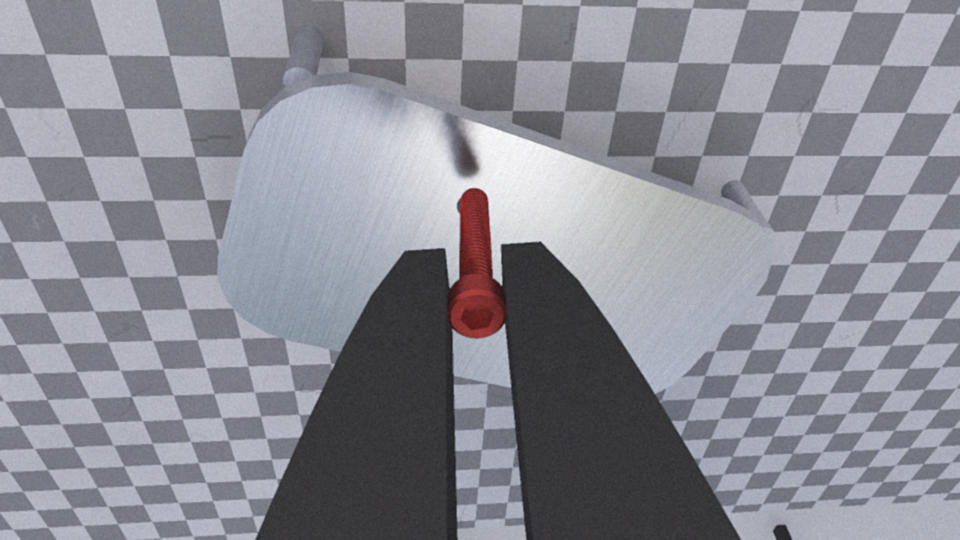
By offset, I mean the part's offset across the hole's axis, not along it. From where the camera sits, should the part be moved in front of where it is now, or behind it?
behind

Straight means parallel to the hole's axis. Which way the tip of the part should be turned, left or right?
It should be turned to the left.

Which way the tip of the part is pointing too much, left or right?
It points too much to the right.

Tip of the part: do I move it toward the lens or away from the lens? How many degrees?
Toward the lens, 11°
